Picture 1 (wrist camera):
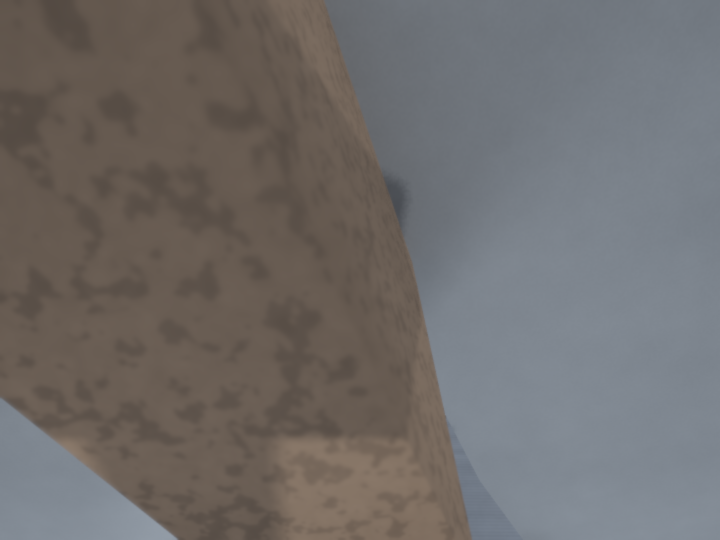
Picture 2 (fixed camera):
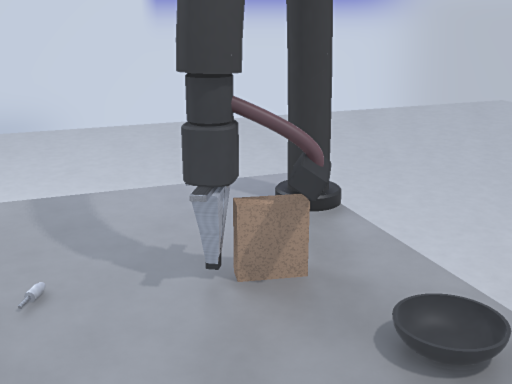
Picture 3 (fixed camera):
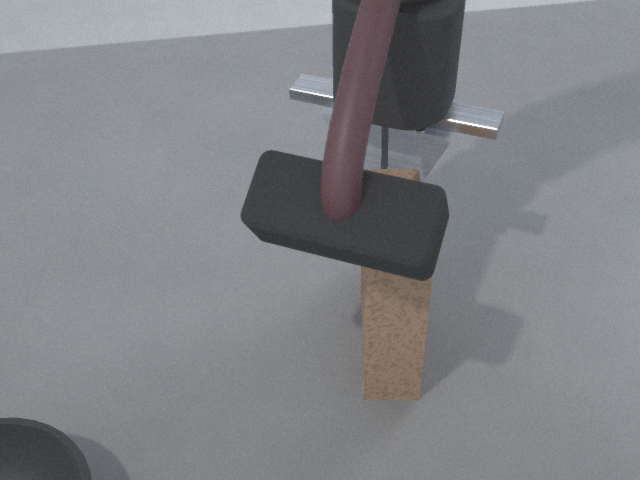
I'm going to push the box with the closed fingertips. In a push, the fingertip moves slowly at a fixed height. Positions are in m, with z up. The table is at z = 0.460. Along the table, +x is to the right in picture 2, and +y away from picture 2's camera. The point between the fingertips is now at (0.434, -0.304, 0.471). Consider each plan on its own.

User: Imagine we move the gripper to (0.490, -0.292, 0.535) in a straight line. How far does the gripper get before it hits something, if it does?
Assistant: About 0.010 m

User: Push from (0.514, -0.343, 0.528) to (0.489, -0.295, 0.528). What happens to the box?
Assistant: It starts to tip over.

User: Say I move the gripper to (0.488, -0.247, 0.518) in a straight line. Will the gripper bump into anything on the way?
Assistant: Yes
